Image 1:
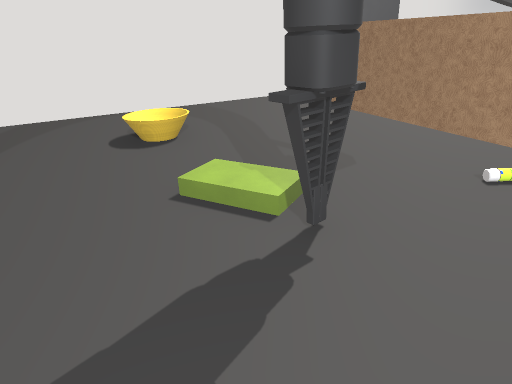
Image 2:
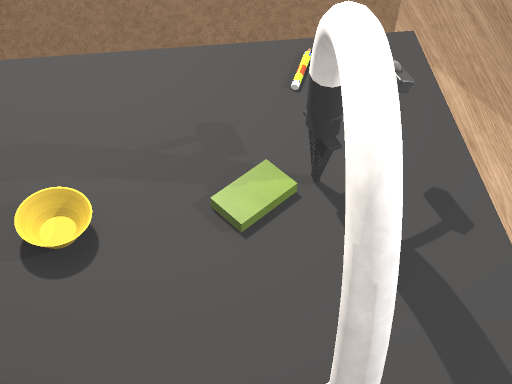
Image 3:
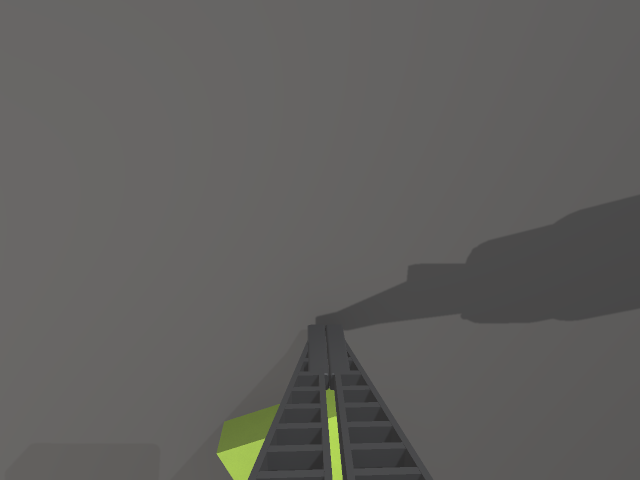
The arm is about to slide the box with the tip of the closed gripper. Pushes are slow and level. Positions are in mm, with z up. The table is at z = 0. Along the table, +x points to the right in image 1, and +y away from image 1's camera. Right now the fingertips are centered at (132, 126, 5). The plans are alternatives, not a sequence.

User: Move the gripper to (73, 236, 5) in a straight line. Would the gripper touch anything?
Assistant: Yes

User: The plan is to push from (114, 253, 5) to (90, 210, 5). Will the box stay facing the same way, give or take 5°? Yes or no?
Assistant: No

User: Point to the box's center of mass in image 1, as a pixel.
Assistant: (242, 183)
